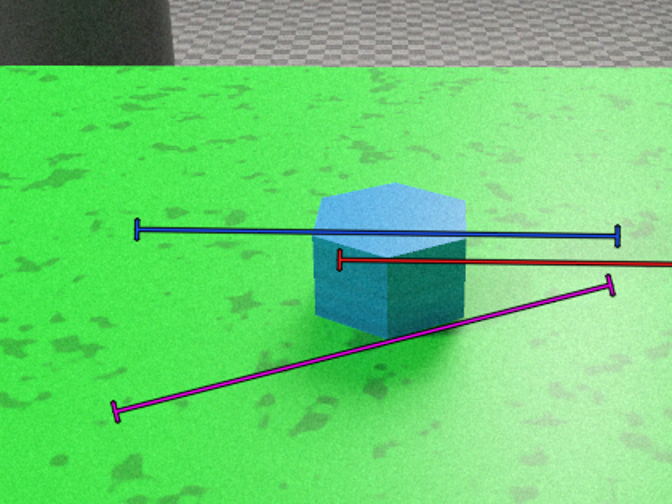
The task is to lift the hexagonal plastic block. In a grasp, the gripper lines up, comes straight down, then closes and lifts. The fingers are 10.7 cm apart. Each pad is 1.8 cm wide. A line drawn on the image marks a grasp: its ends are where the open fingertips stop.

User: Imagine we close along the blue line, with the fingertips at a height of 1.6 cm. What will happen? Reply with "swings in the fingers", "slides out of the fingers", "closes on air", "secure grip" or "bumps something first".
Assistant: secure grip
